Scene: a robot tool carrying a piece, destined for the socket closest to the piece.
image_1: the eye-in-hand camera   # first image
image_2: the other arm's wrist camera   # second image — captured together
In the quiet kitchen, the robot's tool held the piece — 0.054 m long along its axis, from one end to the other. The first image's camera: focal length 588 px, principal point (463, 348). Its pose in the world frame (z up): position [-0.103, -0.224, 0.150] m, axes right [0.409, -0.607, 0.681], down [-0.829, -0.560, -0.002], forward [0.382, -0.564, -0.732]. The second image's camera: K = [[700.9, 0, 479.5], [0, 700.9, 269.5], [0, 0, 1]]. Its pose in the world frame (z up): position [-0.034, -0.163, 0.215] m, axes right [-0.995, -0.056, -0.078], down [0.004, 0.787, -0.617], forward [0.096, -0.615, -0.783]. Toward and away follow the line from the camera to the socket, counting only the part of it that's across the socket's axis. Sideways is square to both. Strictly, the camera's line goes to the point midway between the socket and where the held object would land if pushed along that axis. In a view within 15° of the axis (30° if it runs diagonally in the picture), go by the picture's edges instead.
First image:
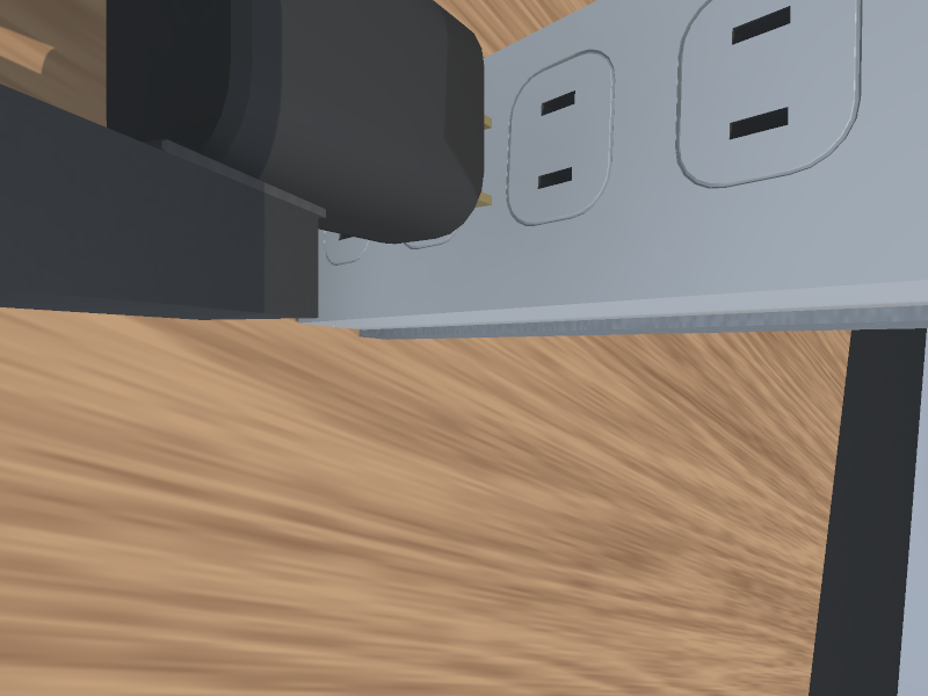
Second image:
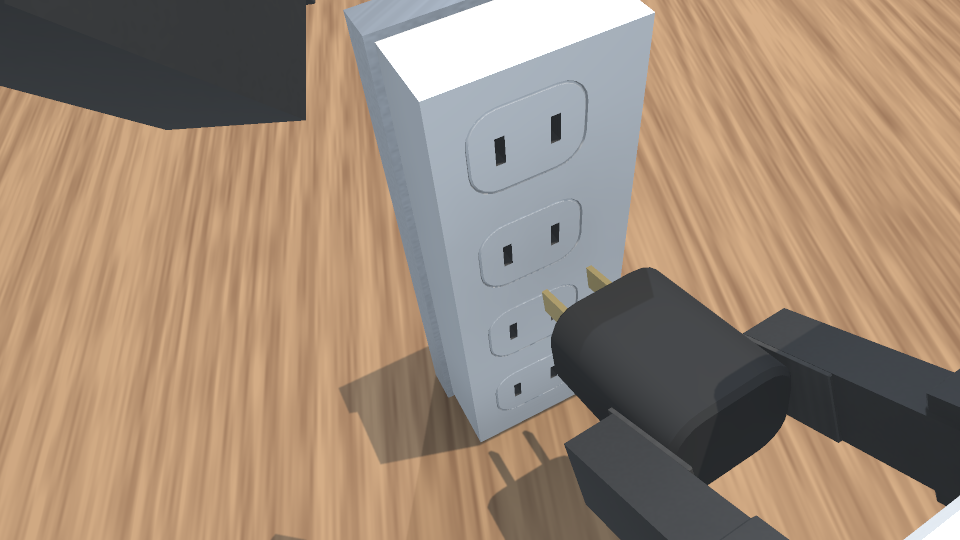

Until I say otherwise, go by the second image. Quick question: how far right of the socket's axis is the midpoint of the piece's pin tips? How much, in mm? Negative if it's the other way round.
+1
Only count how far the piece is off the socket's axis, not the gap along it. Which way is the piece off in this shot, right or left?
It's off to the right.
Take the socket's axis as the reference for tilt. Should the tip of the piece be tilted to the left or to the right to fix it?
The tip should be tilted to the right.
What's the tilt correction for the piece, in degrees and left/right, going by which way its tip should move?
8° right
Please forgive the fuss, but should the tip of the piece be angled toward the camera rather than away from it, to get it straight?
Yes
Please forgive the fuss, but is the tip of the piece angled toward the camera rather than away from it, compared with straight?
No
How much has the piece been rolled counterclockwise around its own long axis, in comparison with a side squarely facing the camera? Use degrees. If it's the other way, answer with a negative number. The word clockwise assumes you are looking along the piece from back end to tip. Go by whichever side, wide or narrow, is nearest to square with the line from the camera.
-28
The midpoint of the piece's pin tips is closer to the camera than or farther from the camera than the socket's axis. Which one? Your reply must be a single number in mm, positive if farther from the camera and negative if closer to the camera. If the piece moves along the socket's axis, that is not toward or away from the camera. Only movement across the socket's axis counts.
+11
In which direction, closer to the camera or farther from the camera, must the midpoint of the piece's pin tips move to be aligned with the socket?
Closer
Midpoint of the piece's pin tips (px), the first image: (477, 165)
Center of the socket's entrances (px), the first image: (556, 140)
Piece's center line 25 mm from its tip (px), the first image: (374, 117)
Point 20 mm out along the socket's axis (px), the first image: (469, 98)
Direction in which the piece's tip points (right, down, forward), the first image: [0.56, 0.00, 0.83]
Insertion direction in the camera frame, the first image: [0.73, 0.07, 0.68]
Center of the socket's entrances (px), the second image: (531, 244)
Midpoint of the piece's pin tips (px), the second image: (567, 287)
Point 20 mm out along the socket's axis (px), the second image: (577, 304)
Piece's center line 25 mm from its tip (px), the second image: (634, 347)
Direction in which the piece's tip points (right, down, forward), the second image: [-0.48, -0.50, 0.72]
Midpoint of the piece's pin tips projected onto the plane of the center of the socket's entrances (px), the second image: (548, 262)
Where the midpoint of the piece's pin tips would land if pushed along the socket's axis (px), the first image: (512, 179)
